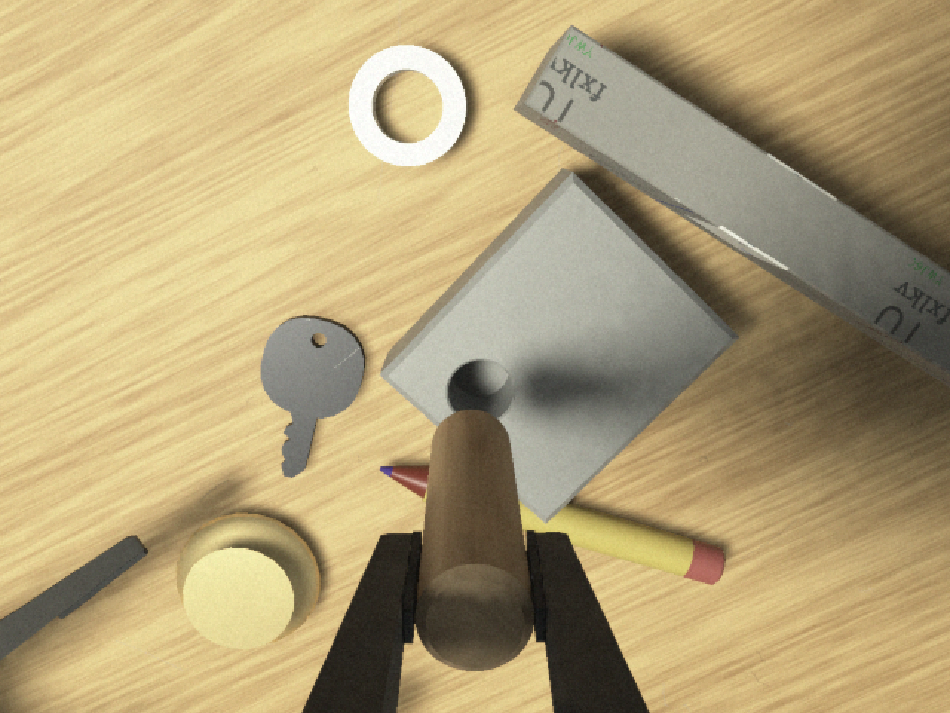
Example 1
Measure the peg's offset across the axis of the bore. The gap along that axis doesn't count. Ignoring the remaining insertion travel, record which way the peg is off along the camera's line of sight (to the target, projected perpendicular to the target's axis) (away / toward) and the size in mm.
Toward, 1 mm
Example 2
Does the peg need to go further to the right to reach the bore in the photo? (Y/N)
Y
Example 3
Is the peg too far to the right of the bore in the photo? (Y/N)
N
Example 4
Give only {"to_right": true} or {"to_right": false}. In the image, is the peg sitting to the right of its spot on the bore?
{"to_right": false}
